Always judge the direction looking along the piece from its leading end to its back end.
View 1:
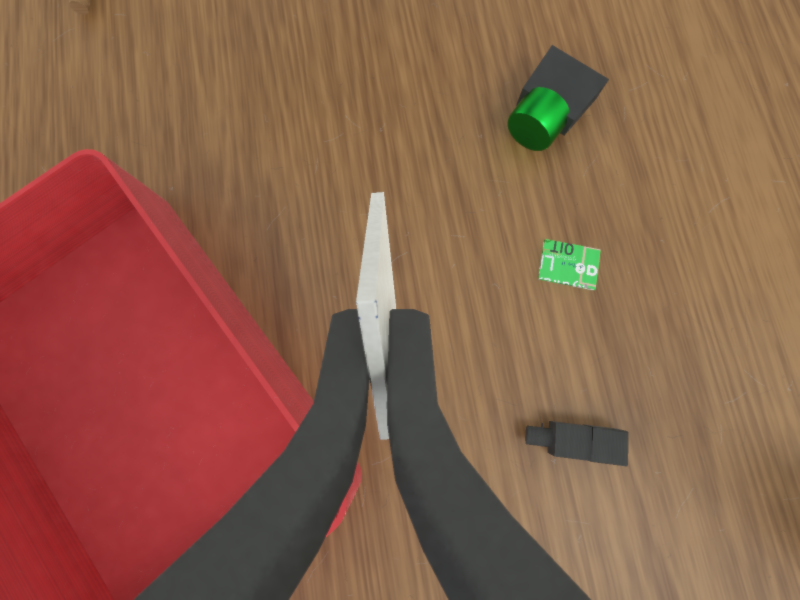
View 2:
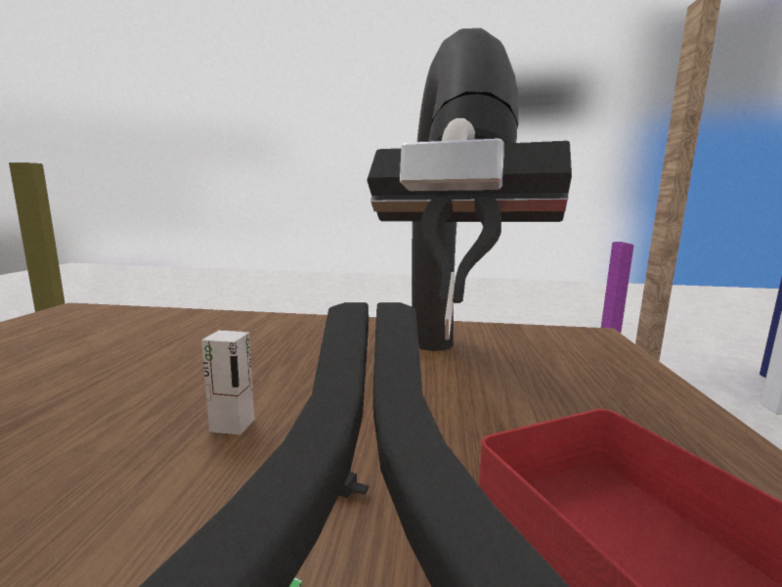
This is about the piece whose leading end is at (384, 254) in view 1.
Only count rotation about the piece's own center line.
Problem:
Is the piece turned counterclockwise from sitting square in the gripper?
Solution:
no
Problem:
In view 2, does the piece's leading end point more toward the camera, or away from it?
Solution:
toward
